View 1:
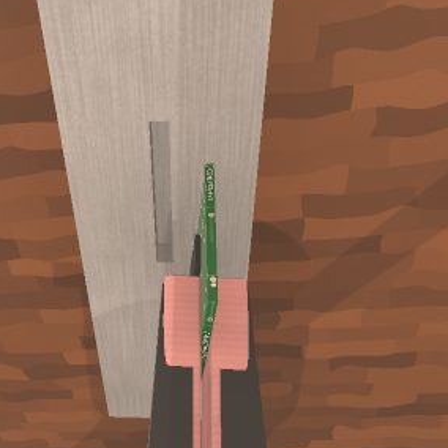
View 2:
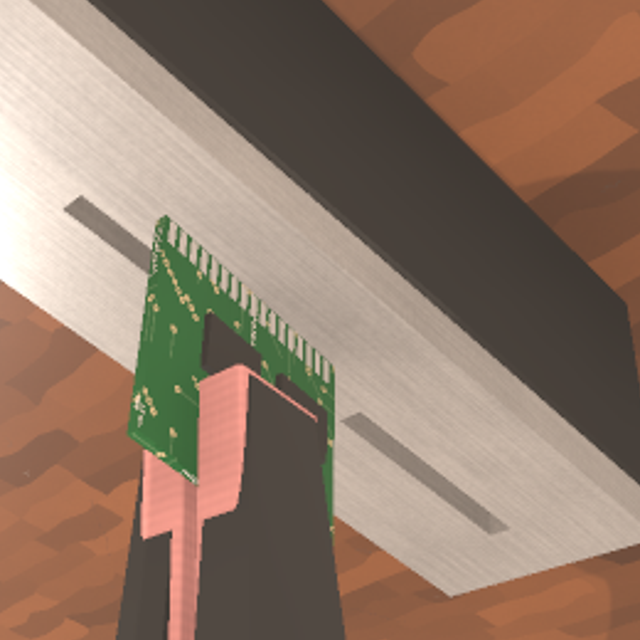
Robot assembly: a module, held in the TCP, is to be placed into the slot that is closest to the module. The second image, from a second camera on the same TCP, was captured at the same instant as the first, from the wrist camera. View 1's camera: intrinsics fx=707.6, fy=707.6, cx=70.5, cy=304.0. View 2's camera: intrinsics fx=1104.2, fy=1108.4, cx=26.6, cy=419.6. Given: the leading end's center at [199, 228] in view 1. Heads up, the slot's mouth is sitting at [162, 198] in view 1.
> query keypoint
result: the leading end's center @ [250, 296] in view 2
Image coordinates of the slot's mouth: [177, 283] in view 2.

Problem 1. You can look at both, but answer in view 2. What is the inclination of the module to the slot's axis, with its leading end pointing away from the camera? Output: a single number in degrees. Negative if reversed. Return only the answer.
-1.3

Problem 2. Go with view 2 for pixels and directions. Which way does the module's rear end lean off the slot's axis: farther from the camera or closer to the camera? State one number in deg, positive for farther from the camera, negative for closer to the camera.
1.3

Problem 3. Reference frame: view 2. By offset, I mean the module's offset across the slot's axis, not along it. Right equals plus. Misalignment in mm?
9.6 mm

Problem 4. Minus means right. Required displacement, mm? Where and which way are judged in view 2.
9.6 mm

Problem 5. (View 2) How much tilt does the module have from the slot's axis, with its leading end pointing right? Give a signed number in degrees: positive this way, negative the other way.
-1.8

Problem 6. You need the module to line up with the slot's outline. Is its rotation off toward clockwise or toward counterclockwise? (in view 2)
It's off toward clockwise.

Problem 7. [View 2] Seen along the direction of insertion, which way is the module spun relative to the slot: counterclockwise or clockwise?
It's spun clockwise.

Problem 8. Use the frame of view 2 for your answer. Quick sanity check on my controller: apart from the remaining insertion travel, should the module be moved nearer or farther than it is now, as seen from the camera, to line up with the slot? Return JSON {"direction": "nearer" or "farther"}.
{"direction": "farther"}

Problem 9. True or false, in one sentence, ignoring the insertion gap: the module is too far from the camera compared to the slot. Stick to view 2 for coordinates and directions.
False, it is not too far from the camera.

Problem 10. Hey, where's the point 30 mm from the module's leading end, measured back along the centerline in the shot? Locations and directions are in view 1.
[200, 352]

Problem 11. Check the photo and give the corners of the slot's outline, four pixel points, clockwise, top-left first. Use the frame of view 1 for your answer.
[148, 121], [169, 120], [173, 262], [156, 262]

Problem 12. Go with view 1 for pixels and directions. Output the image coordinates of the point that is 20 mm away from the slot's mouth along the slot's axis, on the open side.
[159, 274]

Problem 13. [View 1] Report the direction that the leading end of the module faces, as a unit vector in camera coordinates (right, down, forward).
[0.10, -0.80, 0.59]

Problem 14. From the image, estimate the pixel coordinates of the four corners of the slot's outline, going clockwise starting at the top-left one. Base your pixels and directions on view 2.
[62, 209], [81, 194], [282, 351], [262, 361]

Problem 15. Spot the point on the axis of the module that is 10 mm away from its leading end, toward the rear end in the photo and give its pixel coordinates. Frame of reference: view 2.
[246, 357]

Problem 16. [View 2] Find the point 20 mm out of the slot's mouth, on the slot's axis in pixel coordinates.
[158, 402]

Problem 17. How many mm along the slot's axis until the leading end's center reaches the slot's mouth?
2.2 mm

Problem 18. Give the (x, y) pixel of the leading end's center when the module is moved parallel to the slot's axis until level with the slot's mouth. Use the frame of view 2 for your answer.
[252, 284]

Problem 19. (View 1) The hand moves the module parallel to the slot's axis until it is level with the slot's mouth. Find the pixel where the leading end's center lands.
[199, 221]
